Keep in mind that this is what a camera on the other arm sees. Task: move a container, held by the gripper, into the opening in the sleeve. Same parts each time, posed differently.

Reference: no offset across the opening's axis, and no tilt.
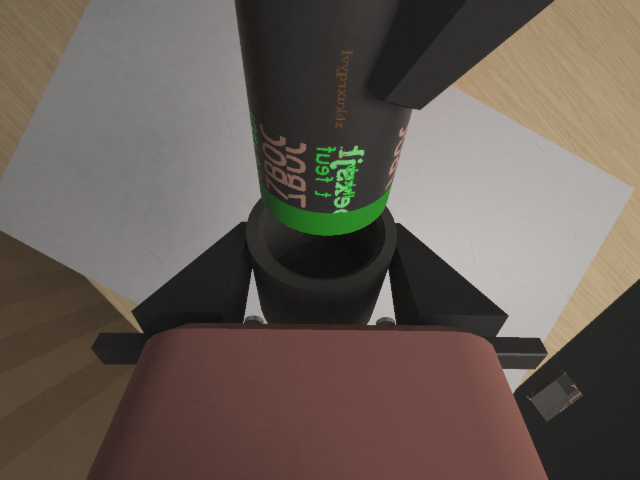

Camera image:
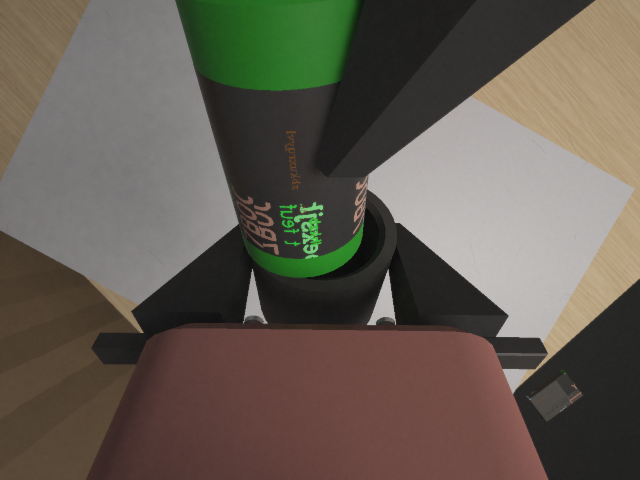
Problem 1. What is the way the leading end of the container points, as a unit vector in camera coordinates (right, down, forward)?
[0.02, 0.67, 0.74]

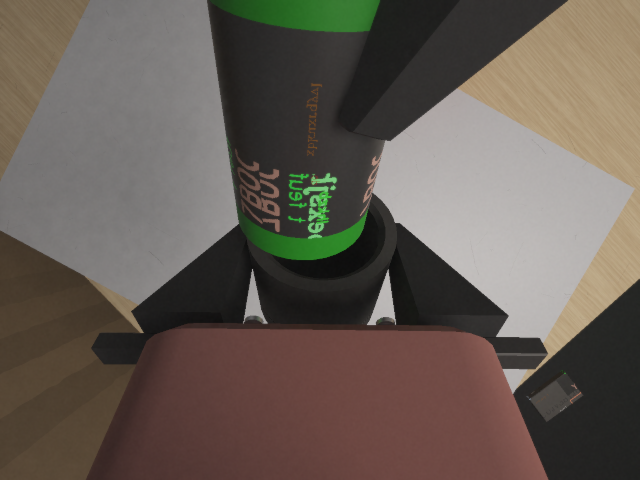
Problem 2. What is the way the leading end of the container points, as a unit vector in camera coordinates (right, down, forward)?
[-0.08, 0.67, 0.74]

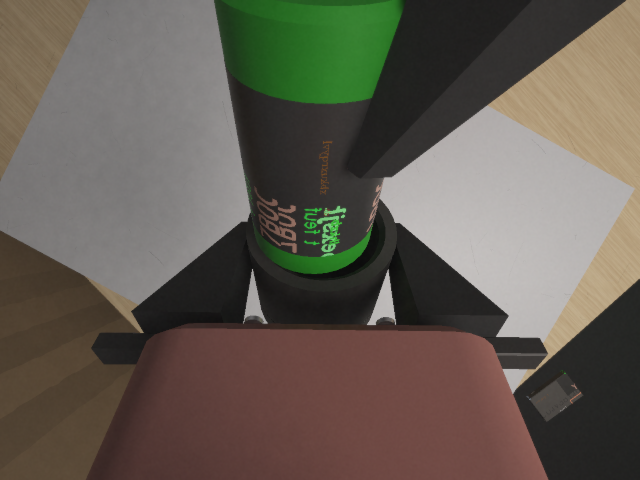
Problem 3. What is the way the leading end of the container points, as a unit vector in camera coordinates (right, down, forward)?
[-0.04, 0.62, 0.78]

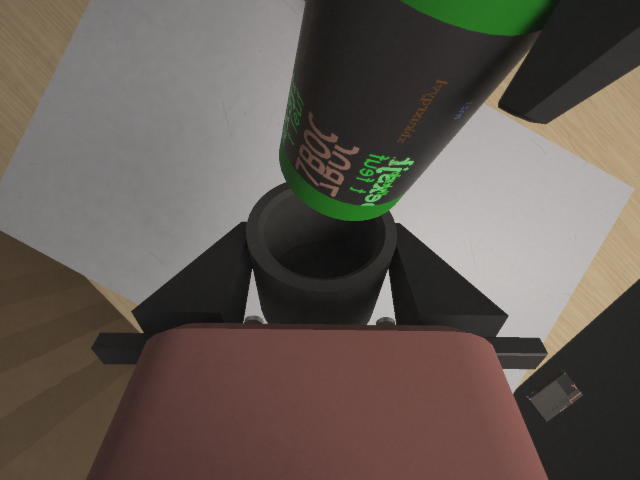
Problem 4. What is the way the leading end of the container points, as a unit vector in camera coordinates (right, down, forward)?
[-0.22, 0.39, 0.89]

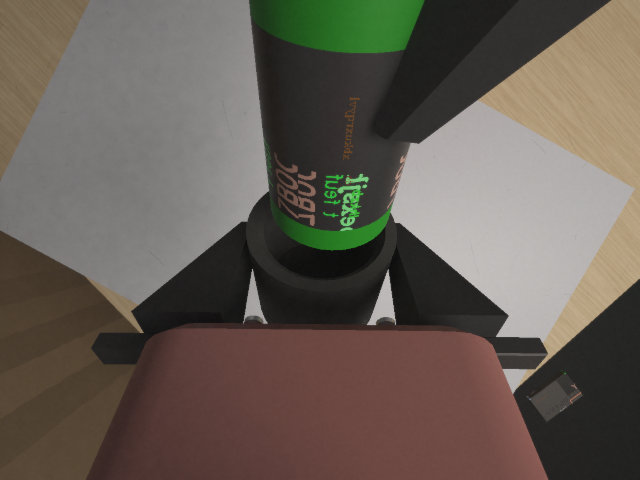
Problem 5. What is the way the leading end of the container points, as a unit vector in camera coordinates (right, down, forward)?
[-0.04, 0.62, 0.78]

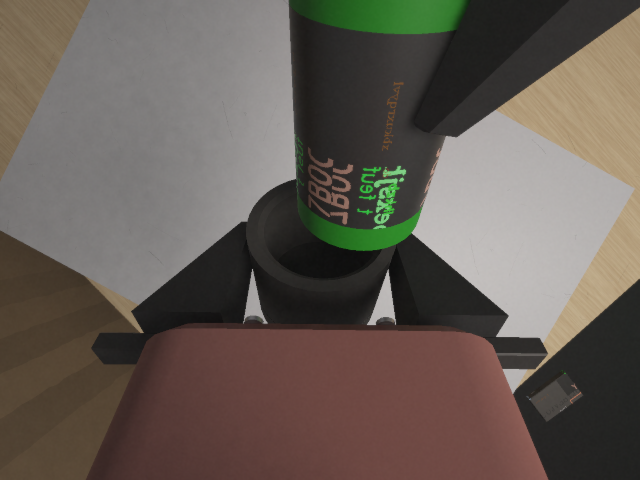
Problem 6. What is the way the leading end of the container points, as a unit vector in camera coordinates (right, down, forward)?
[-0.02, 0.67, 0.74]
